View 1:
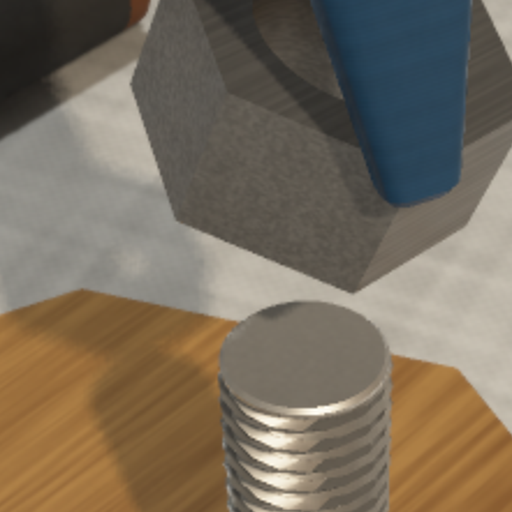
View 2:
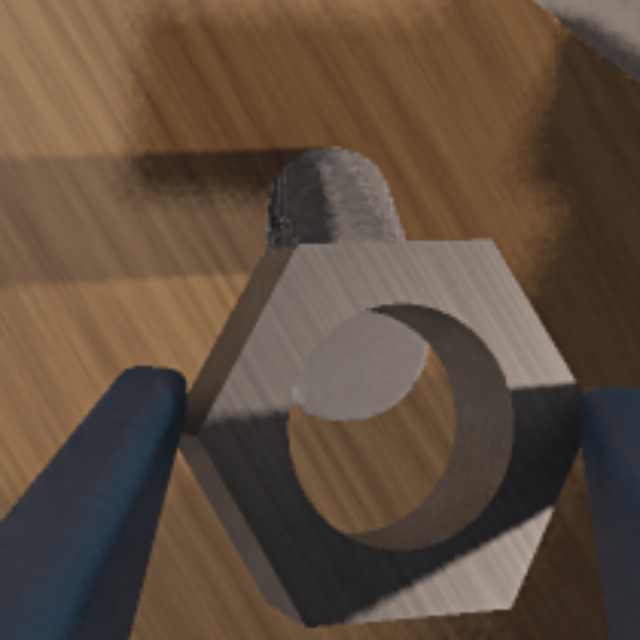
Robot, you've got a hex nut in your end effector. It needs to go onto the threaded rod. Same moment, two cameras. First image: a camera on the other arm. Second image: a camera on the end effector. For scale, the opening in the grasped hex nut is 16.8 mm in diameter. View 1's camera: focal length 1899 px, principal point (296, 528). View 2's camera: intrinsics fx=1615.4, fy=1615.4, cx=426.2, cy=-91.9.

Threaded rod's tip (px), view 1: (304, 353)
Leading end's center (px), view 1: (298, 158)
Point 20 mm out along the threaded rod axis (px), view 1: (299, 169)
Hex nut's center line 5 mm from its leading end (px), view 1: (319, 114)
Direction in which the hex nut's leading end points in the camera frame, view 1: [-0.33, 0.56, 0.76]
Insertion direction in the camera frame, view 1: [0.03, 0.68, 0.73]
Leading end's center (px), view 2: (354, 419)
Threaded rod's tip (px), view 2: (346, 340)
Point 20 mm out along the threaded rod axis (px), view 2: (356, 415)
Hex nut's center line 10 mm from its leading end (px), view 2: (389, 422)
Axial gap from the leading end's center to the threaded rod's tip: 21.0 mm
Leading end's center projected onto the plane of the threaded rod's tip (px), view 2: (345, 340)
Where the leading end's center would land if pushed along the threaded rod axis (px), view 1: (304, 351)
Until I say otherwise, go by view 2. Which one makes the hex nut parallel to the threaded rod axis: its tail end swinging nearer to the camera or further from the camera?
Further
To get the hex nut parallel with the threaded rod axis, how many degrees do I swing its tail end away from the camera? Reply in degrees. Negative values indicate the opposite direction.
16
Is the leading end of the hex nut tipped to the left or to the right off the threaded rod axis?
Left
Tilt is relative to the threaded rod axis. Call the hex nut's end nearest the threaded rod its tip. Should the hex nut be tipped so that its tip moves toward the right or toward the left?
Its tip should move toward the right.
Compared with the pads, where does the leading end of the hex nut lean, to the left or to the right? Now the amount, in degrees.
Left, 16°
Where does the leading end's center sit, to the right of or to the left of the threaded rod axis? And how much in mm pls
Left, 0.2 mm
